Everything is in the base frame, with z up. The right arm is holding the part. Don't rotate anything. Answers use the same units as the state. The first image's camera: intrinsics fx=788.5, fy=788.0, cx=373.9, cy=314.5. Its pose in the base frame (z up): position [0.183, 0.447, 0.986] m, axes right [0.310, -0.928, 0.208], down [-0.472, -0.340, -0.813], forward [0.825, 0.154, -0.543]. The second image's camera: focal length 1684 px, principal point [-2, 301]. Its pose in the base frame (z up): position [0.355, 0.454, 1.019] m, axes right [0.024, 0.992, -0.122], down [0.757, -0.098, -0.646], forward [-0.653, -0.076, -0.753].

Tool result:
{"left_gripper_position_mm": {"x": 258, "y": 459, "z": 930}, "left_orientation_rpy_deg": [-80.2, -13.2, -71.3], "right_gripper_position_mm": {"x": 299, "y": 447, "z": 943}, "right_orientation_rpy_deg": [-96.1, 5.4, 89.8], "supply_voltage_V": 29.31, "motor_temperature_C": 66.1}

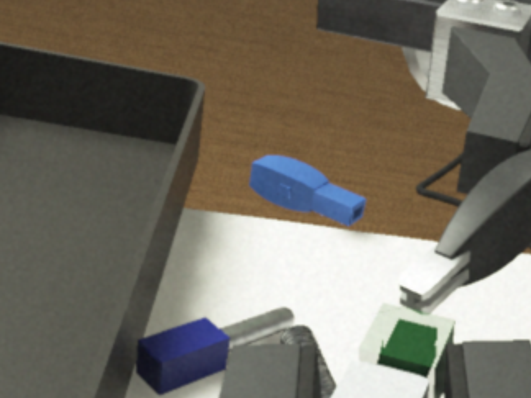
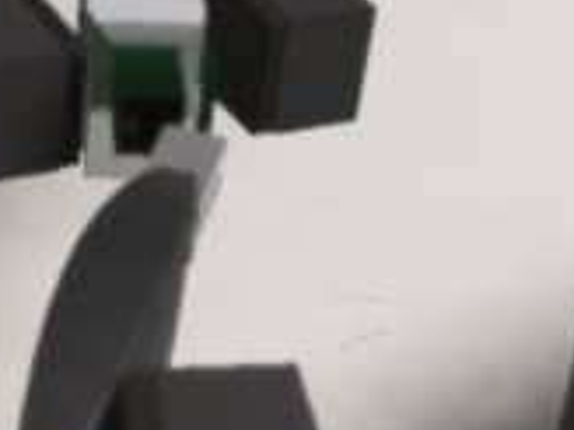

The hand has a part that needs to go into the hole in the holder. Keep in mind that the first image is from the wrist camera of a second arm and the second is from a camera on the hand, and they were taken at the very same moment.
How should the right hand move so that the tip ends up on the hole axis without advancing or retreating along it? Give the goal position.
{"x": 299, "y": 444, "z": 942}
